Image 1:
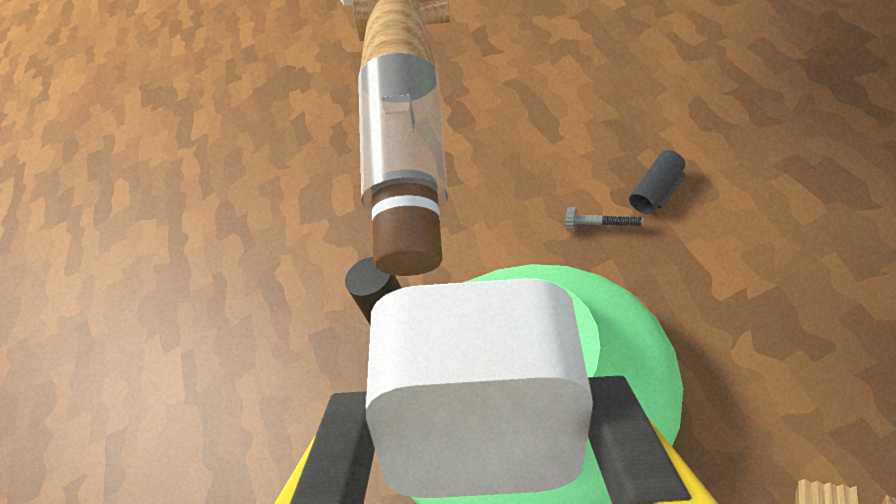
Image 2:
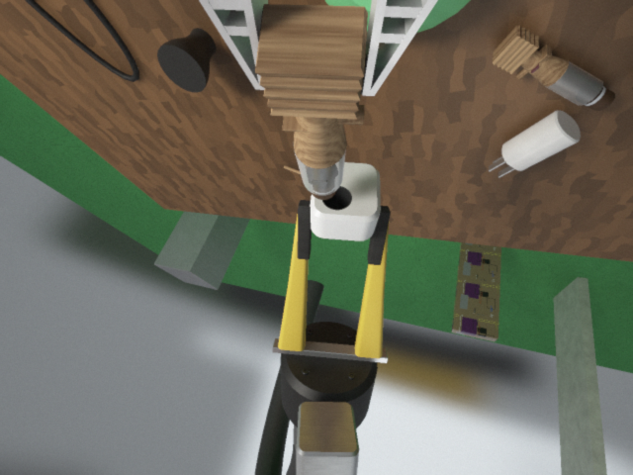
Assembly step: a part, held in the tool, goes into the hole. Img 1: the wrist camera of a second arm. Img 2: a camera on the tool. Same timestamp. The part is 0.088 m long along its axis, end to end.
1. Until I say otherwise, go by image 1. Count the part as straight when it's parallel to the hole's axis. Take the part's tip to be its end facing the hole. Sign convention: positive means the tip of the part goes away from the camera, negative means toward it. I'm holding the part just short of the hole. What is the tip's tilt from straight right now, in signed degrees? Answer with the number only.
20
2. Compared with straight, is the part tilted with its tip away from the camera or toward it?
It's tilted with its tip away from the camera.
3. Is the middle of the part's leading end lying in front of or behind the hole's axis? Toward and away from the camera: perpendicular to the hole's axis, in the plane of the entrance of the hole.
In front
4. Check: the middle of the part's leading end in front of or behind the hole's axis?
In front
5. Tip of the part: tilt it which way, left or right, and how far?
3° to the left
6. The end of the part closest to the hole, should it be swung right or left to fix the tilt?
It should be swung left.
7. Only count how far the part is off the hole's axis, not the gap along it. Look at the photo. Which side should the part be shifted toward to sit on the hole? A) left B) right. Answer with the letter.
B
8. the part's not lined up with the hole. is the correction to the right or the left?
to the right
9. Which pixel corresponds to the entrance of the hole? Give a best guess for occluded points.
(447, 320)
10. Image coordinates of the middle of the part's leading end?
(408, 263)
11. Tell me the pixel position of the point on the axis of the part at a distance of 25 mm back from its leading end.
(402, 154)
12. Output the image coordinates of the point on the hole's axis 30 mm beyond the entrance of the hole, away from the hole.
(443, 212)
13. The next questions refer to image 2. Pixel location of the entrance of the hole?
(336, 197)
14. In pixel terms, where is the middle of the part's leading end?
(323, 186)
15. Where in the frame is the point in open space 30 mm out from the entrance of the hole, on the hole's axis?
(341, 155)
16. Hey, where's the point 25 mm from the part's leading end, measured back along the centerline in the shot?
(321, 166)
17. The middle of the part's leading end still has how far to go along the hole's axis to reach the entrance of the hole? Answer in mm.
12.3 mm
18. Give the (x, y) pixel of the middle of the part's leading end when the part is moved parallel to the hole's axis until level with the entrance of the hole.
(322, 201)
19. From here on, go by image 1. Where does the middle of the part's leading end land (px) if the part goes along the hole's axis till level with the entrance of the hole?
(407, 312)
